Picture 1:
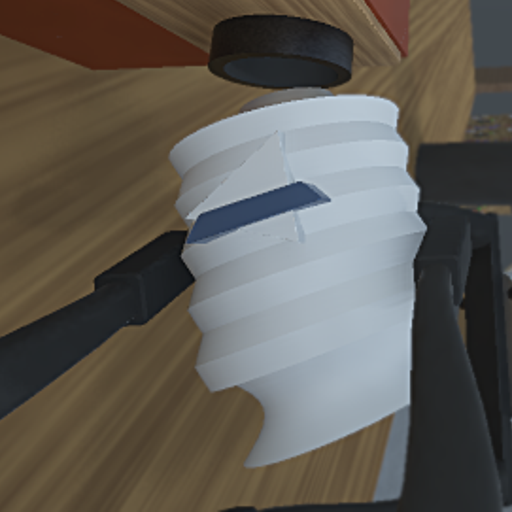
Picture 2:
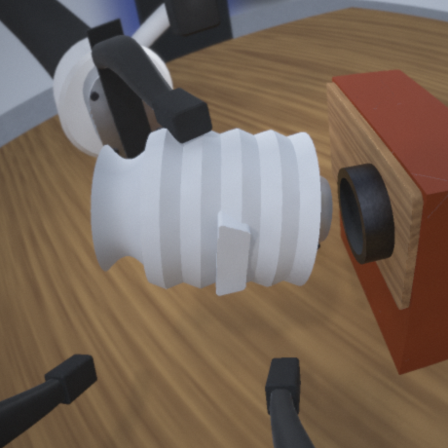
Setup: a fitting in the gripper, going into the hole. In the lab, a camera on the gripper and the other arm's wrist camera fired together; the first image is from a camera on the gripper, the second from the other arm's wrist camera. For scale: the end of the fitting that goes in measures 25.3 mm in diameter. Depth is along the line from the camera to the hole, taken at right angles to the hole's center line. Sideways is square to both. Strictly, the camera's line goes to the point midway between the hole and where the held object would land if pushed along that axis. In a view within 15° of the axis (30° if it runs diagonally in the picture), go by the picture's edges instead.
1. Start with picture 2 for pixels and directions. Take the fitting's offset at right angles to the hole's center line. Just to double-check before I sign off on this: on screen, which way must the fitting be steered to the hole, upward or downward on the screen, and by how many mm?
Downward, 4 mm
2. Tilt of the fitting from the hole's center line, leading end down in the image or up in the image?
down
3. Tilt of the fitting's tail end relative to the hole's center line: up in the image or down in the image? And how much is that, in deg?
up, 12°
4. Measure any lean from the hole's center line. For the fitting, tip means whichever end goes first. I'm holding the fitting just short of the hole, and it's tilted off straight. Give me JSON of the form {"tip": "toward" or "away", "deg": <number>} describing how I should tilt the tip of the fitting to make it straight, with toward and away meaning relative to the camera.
{"tip": "toward", "deg": 10}
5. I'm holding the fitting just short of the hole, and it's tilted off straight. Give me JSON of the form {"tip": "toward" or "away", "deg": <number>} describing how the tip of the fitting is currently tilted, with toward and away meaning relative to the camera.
{"tip": "away", "deg": 10}
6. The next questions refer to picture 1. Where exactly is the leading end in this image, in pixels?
[287, 104]
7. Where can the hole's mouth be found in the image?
[283, 73]
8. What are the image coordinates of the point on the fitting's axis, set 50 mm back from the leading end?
[330, 322]
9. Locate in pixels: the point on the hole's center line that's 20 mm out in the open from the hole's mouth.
[275, 154]
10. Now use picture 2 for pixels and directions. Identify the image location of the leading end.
[321, 209]
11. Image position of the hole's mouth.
[350, 216]
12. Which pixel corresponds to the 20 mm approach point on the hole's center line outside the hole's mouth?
[290, 229]
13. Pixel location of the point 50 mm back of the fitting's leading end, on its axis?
[163, 207]
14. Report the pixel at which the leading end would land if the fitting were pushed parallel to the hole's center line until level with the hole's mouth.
[347, 204]
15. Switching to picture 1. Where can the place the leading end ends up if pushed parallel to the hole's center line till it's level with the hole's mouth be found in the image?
[291, 69]
